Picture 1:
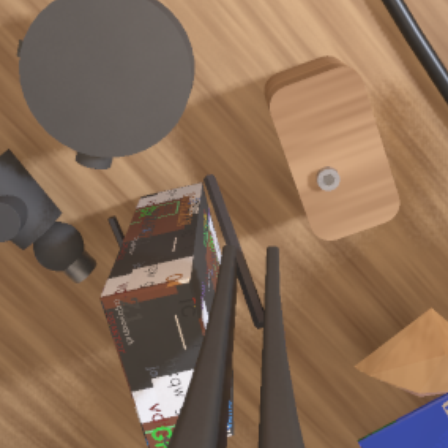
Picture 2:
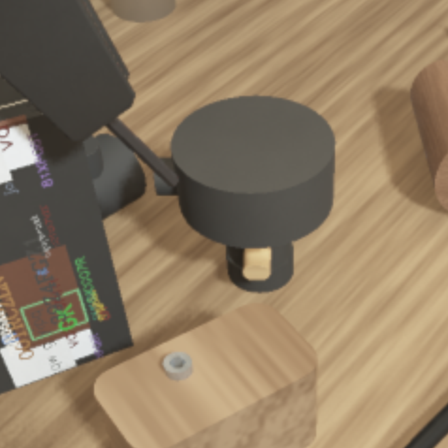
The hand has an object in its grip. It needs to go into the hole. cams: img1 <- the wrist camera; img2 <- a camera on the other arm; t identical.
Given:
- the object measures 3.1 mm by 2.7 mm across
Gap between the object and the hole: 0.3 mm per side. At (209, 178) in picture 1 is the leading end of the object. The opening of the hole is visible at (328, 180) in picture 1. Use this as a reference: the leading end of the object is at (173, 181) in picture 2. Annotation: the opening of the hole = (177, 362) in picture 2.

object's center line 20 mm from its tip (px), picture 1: (231, 239)
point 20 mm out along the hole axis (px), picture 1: (340, 203)
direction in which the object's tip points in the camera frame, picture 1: [-0.30, -0.67, 0.68]
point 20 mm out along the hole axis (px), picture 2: (164, 295)
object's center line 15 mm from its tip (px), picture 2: (135, 145)
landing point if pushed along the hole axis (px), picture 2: (185, 260)
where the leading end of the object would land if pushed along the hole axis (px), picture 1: (211, 153)
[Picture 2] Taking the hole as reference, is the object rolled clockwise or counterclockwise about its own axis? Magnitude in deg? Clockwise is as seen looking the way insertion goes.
Hard to tell from this view: somewhere between 49° clockwise and 14° clockwise. A closer look or another angle would help.
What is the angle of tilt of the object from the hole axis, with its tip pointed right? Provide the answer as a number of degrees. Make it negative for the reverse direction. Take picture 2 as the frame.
27
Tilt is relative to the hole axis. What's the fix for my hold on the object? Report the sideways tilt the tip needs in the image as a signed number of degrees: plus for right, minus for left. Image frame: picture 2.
-27°
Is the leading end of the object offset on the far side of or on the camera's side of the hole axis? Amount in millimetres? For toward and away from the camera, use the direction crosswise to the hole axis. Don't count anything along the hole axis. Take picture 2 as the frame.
34 mm to the far side
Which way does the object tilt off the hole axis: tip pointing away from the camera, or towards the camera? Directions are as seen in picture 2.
away
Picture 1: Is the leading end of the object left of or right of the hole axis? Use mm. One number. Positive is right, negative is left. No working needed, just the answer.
-31
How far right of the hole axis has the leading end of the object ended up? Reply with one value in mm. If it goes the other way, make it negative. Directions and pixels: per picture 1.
-31
